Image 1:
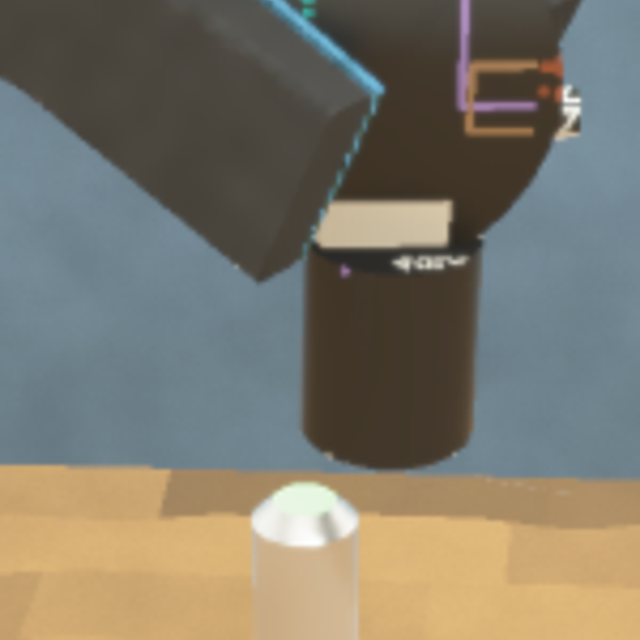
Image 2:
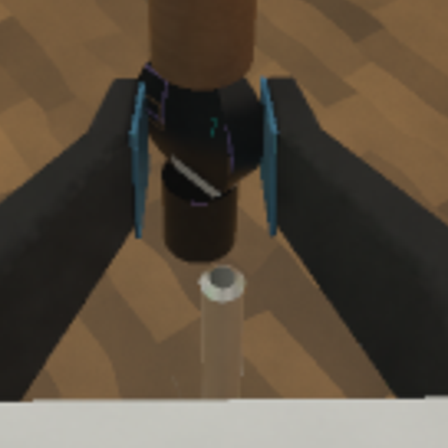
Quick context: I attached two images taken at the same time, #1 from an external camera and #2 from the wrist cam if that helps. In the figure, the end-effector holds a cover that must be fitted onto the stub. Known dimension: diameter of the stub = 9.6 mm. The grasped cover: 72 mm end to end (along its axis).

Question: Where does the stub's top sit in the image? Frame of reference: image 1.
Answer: [304, 499]

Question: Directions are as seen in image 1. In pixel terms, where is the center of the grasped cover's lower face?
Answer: [386, 426]

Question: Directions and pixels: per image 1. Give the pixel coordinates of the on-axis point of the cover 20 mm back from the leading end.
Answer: [393, 225]

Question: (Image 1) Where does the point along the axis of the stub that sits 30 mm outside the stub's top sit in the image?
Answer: [301, 193]

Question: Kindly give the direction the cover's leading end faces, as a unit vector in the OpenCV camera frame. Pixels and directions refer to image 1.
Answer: [-0.02, 0.85, 0.52]

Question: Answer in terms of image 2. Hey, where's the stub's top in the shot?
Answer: [222, 277]

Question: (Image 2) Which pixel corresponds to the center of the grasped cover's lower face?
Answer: [199, 235]

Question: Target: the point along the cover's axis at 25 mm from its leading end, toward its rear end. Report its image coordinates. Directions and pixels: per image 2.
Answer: [200, 153]

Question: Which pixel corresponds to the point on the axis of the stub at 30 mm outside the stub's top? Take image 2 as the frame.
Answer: [223, 187]

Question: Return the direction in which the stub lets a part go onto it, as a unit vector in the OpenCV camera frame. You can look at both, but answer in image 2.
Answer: [0.02, 0.69, 0.73]

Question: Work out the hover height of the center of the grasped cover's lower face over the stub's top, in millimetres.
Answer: 7.4

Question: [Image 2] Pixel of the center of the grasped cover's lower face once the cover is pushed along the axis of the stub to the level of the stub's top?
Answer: [200, 256]

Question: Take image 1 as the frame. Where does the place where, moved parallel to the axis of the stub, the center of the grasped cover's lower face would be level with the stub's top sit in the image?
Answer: [386, 498]

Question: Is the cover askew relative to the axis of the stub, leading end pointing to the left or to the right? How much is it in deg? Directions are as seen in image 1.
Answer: 1 deg left

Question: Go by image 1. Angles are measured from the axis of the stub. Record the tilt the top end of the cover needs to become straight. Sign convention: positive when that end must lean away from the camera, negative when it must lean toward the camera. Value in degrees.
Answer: 3°

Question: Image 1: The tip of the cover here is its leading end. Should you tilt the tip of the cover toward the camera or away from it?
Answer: toward

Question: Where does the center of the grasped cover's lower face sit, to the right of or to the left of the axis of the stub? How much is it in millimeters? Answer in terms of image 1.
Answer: 7.3 mm right

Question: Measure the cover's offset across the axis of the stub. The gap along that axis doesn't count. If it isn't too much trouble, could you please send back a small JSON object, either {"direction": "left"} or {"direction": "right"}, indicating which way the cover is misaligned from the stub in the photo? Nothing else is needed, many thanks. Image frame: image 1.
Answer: {"direction": "right"}

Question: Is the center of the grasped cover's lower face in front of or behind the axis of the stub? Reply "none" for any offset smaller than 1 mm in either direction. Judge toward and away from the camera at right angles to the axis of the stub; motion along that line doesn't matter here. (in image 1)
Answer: none

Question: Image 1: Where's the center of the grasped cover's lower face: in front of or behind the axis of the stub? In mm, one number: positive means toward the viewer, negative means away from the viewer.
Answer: -0.2

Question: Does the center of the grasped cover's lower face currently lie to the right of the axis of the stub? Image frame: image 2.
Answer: no

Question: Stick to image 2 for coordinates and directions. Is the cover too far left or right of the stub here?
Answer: left
